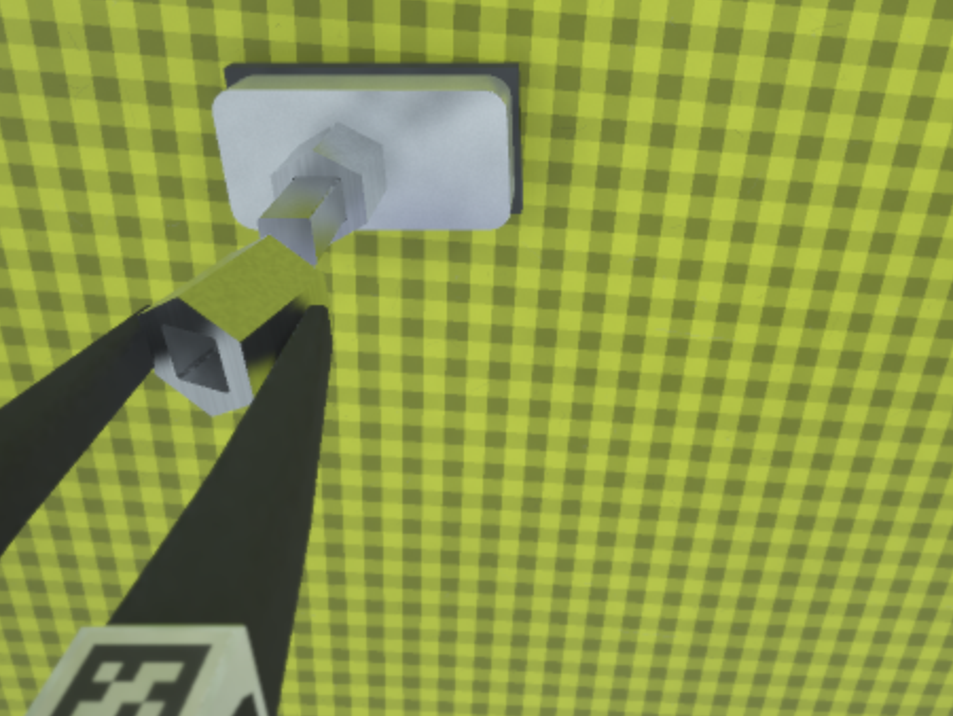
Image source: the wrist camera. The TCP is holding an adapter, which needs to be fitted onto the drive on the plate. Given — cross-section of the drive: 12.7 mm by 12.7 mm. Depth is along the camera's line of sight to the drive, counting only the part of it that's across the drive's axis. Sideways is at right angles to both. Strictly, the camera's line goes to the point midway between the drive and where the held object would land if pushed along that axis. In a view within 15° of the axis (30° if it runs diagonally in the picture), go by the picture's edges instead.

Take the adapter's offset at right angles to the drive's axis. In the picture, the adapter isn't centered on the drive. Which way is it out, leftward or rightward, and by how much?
Rightward, 5.4 mm

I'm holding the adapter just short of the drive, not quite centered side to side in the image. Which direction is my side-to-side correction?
Leftward.

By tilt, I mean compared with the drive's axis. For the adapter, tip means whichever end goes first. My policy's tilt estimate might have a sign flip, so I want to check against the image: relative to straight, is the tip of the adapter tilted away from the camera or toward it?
The tip is tilted toward the camera.

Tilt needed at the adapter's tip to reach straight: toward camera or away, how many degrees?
Away, 16°

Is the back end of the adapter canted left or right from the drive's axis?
left
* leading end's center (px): (282, 291)
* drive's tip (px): (287, 242)
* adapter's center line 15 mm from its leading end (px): (232, 330)
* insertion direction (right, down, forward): [0.00, -0.41, 0.91]
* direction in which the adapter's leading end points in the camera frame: [0.35, -0.43, 0.83]

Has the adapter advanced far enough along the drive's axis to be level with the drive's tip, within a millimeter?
no
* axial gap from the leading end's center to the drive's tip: 21.6 mm
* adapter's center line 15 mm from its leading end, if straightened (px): (256, 329)
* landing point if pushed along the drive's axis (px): (313, 245)
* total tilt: 21°
